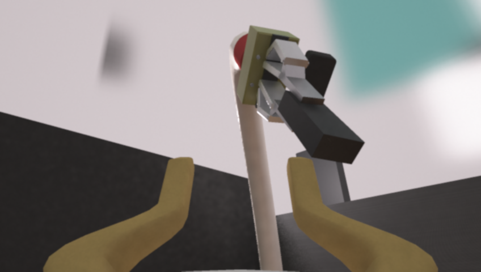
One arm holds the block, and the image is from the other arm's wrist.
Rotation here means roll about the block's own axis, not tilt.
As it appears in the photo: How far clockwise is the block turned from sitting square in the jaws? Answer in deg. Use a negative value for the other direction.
+7
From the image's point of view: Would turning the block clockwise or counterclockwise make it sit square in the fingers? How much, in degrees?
7° counterclockwise
